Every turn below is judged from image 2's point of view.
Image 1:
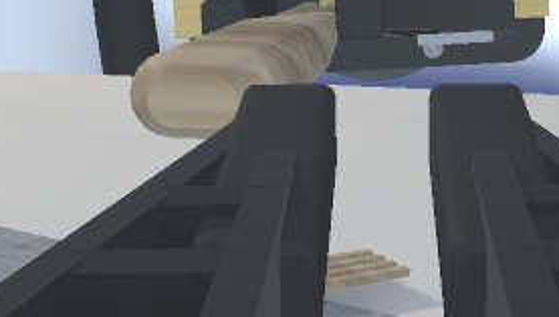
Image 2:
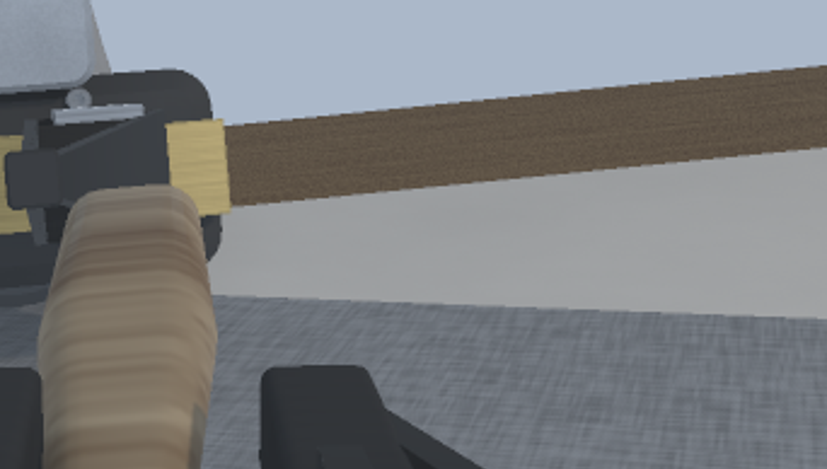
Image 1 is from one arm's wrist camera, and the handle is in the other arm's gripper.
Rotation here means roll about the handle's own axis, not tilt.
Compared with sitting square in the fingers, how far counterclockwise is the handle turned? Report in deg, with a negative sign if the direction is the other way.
5
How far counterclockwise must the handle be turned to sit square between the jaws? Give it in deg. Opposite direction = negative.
-5
